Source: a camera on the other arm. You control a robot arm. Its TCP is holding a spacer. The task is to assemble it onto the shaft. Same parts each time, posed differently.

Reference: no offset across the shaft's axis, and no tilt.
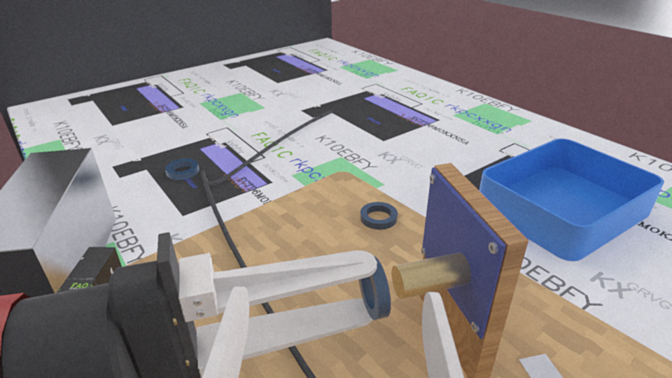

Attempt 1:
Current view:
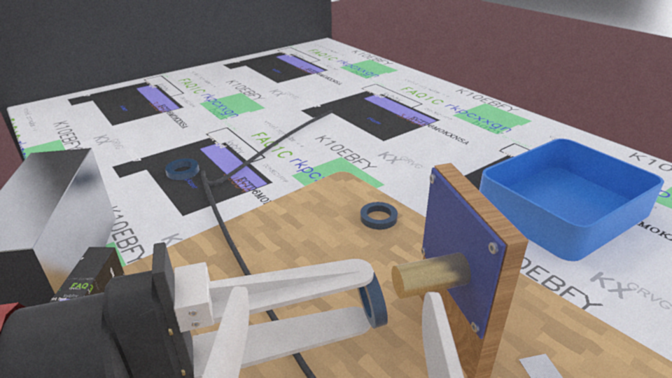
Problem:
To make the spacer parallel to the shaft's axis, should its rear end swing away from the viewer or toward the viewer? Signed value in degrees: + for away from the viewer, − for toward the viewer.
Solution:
-5

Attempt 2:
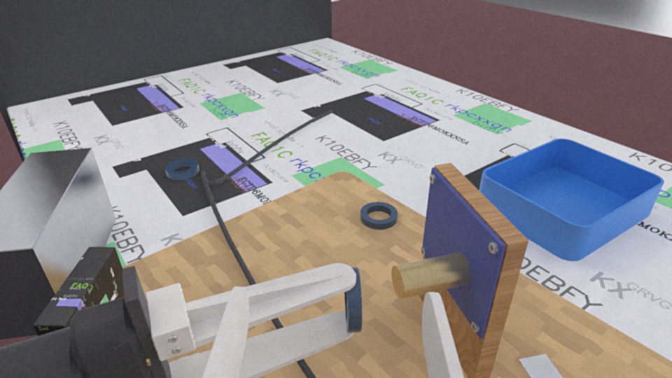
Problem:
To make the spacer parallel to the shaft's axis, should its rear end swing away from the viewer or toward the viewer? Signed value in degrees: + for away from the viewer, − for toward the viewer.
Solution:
-9

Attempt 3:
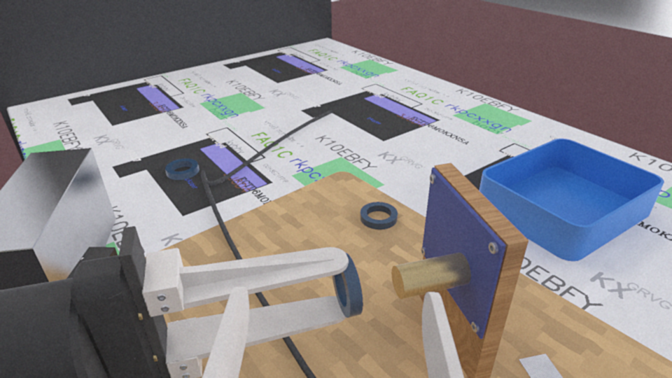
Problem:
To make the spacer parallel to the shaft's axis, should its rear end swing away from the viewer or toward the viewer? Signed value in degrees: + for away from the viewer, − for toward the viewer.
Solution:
+1

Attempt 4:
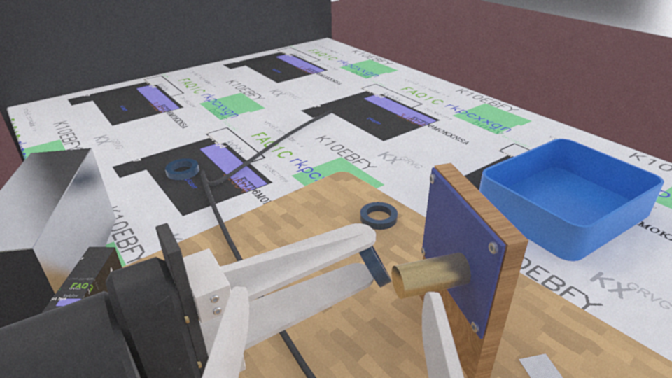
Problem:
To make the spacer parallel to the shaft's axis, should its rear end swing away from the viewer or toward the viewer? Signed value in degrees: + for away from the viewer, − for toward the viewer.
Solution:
-19

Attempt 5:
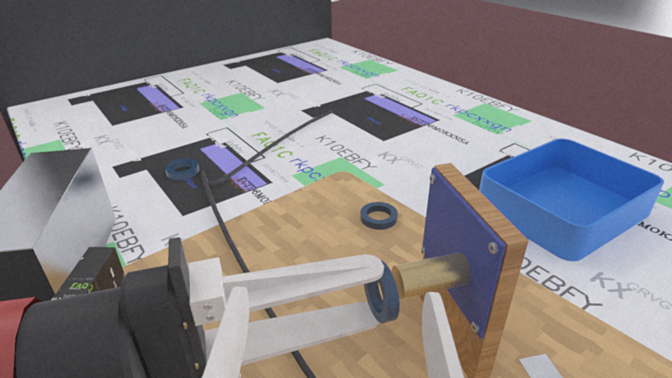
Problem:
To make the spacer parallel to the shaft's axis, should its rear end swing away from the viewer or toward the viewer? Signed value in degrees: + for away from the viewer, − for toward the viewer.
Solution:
+4

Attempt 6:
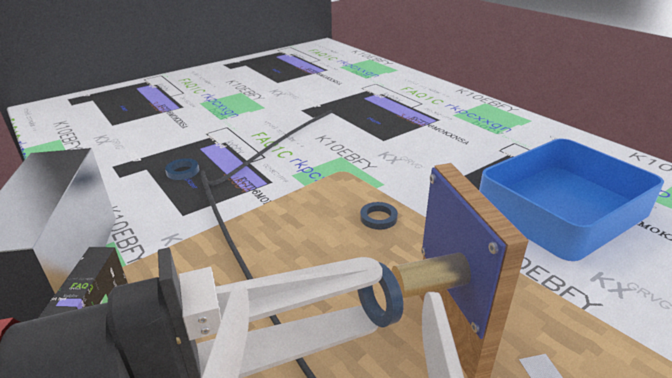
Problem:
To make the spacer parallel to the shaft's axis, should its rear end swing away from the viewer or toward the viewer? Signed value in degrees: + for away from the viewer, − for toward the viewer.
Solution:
+14

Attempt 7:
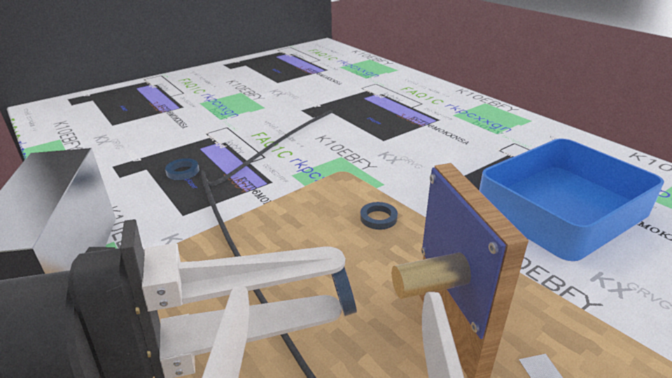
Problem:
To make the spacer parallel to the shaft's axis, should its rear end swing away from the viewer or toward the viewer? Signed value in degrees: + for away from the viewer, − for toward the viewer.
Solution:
-9
